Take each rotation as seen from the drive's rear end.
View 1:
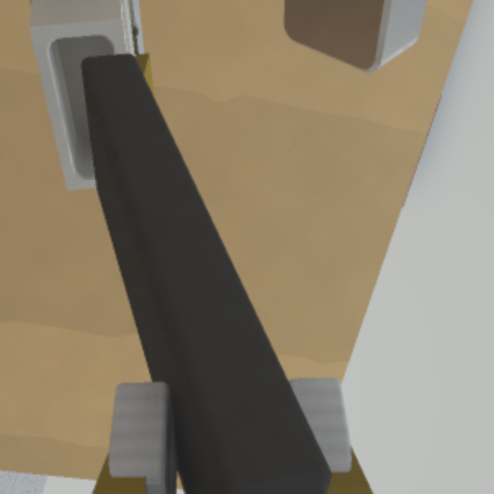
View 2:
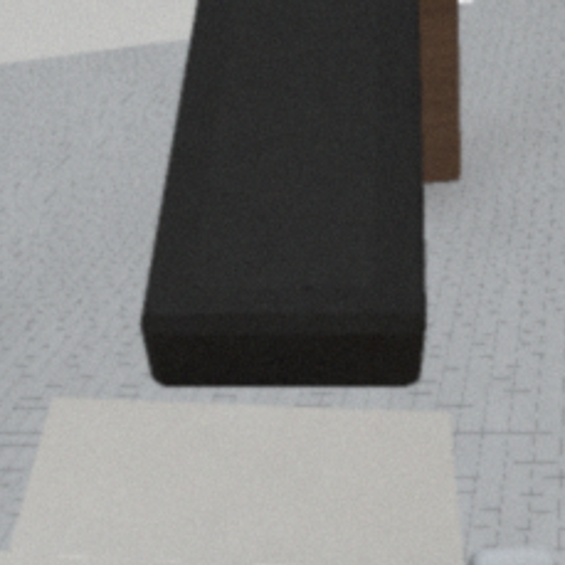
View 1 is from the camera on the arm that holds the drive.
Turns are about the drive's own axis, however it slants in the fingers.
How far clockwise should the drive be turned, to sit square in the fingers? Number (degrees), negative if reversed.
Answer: -3
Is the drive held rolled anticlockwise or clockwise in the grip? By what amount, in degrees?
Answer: 3° clockwise
